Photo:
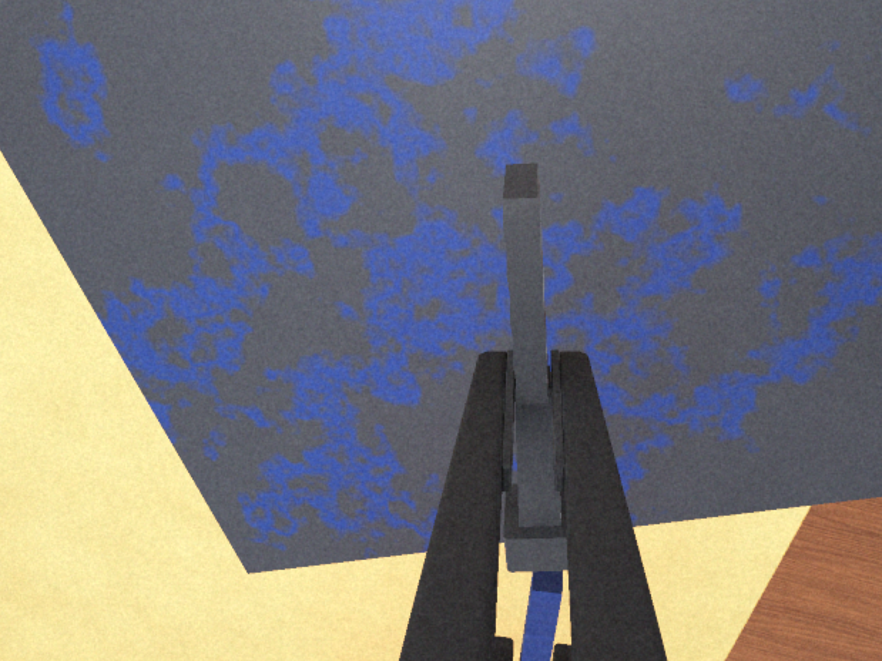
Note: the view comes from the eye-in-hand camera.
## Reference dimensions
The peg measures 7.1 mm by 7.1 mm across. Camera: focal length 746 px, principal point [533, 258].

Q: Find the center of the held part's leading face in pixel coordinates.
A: [542, 542]
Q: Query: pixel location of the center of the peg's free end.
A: [547, 579]
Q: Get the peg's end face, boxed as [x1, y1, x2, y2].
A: [531, 565, 562, 594]
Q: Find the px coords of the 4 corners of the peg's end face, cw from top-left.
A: [533, 565], [562, 569], [562, 594], [531, 590]
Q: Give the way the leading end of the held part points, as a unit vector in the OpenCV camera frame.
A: [0.05, 0.87, 0.49]
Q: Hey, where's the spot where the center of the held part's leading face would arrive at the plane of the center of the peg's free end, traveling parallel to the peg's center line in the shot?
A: [536, 577]
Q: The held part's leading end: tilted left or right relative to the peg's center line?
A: Right
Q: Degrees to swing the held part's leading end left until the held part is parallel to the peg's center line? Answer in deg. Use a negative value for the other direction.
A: 8
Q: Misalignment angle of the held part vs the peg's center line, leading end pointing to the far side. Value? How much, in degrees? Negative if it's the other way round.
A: 4
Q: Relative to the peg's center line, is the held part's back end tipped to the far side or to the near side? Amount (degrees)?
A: Near side, 4°
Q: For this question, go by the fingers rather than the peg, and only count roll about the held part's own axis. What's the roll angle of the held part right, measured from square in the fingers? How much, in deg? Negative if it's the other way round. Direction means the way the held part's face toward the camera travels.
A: 0
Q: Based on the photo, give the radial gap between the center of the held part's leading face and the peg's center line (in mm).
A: 2.6 mm
